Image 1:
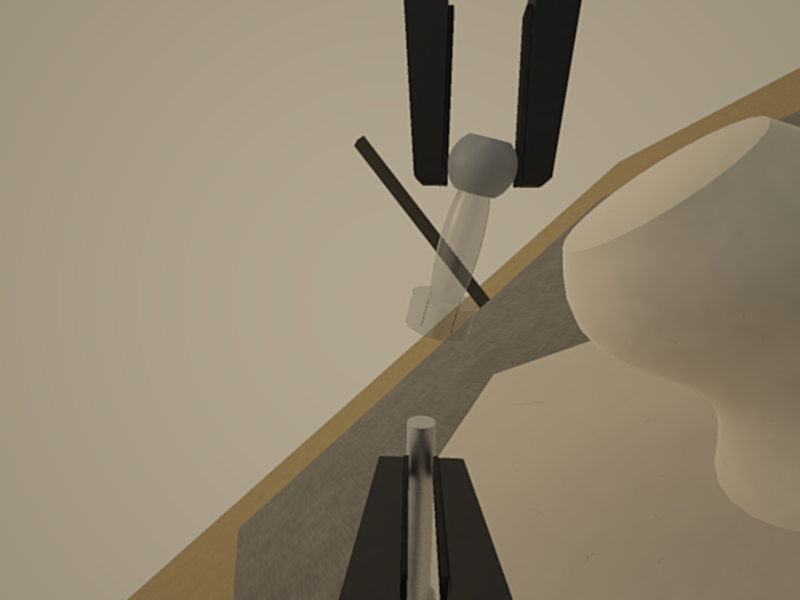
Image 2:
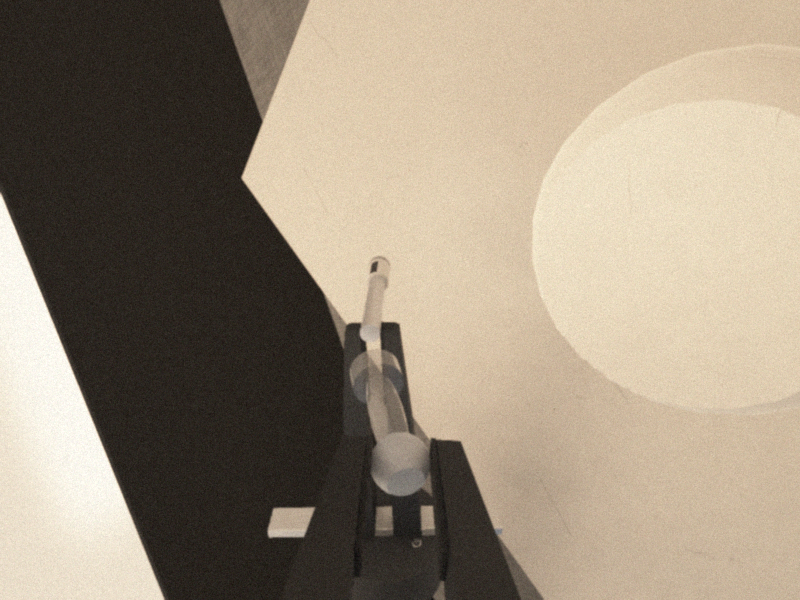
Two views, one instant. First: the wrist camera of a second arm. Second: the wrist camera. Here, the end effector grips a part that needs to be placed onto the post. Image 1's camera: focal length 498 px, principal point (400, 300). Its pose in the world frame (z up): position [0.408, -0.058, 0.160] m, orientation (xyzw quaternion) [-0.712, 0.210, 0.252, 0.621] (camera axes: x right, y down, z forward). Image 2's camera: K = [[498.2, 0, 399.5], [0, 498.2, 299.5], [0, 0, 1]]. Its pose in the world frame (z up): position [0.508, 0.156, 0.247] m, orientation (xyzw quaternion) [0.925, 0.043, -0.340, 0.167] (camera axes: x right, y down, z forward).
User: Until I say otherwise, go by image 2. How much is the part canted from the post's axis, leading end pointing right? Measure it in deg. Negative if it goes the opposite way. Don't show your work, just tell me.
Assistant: -14
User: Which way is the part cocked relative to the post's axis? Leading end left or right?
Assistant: left
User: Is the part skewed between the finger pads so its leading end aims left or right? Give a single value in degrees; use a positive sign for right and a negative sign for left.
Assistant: -13
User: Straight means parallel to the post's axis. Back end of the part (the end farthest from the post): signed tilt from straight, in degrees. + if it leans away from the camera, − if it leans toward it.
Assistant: 5°
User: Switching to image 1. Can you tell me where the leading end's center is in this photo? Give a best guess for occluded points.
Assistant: (436, 328)
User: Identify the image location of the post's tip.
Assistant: (421, 421)
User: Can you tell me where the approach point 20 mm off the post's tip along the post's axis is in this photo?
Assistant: (423, 353)
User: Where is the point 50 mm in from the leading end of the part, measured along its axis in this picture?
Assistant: (489, 138)
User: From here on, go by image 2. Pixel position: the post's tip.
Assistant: (370, 333)
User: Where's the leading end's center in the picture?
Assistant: (374, 369)
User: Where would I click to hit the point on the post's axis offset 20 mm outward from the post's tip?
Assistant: (366, 358)
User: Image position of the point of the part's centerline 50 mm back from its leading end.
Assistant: (405, 481)
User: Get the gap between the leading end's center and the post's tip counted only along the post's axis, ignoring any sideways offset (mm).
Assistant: 27.3 mm
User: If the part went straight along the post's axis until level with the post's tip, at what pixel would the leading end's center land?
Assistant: (378, 333)
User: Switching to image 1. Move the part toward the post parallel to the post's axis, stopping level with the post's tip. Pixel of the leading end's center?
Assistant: (433, 422)
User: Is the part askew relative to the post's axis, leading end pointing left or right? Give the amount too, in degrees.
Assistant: left, 13°
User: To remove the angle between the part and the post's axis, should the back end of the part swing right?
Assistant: no
